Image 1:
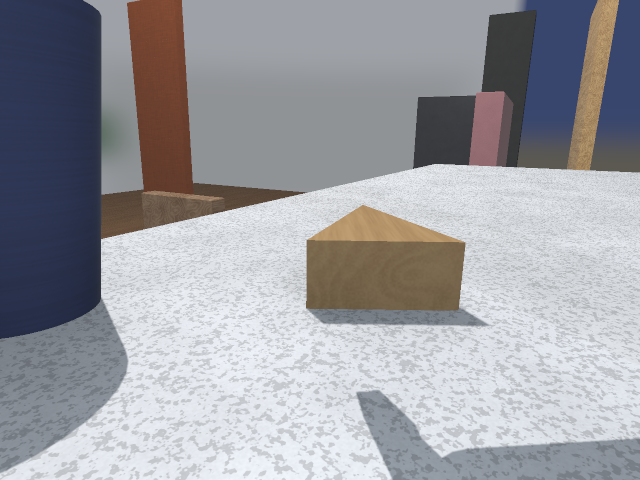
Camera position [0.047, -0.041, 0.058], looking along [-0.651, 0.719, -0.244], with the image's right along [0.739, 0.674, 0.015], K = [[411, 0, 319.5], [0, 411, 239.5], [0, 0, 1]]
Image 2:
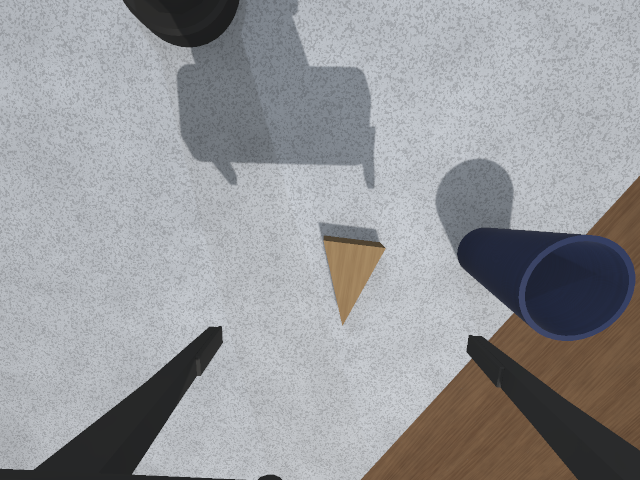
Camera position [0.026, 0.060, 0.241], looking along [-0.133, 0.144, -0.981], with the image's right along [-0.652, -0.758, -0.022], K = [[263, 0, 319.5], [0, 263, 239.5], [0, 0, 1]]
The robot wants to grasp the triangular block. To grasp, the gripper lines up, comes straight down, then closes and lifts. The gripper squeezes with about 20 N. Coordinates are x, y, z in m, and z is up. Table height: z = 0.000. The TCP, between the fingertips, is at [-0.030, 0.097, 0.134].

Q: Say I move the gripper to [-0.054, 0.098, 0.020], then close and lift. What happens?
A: It's held firmly, and lifts cleanly.

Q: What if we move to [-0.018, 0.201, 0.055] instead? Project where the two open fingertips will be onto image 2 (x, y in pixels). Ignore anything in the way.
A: [158, 345] and [294, 350]

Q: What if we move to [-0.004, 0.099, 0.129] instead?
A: [183, 291] and [423, 299]

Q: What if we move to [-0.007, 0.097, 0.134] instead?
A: [185, 297] and [436, 305]

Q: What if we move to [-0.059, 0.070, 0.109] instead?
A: [311, 317] and [514, 324]

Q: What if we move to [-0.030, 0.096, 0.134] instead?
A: [224, 333] and [468, 341]

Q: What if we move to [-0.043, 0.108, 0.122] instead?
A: [234, 352] and [450, 359]

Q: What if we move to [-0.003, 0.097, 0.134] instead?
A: [179, 290] and [430, 299]

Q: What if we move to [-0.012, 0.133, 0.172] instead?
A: [60, 425] and [402, 440]
